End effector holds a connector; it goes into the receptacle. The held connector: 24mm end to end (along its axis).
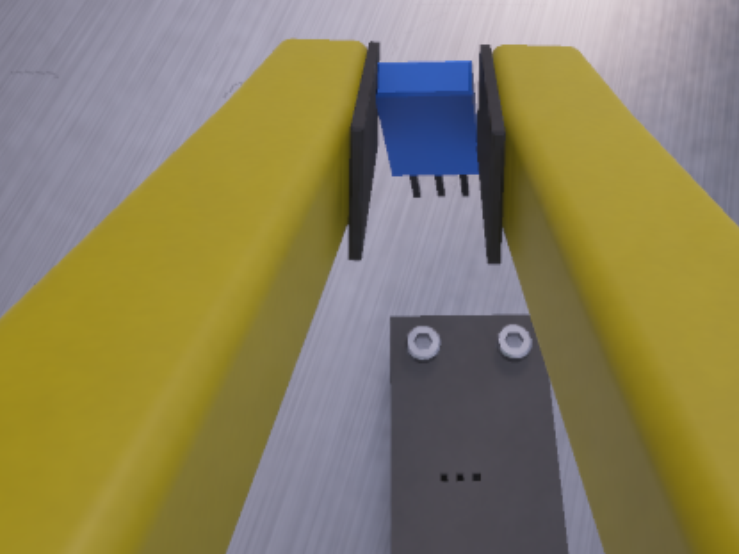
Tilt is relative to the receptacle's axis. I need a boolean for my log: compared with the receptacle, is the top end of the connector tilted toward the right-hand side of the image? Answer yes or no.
no
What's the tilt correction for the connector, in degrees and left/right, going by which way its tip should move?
5° left
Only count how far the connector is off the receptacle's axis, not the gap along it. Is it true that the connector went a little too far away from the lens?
No
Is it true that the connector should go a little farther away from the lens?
Yes
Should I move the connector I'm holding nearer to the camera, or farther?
I should move it farther.
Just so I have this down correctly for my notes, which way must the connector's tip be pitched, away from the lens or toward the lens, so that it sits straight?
Toward
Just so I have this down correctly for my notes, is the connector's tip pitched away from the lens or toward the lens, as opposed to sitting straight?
Away
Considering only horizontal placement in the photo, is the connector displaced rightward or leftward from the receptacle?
It's displaced leftward.
